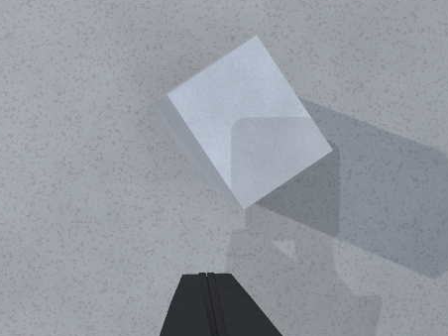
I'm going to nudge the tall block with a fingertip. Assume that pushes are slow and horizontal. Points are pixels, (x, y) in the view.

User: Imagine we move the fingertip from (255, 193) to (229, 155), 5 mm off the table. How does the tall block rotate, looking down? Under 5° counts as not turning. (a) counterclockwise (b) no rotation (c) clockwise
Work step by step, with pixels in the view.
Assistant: In the view, it goes mostly up.
The center of mass is at (223, 122). Projected to the push's height, it's at (207, 122).
The push's line passes through the center of mass.
Pushing up, through the center of mass, slides it with almost no turn.
Answer: b
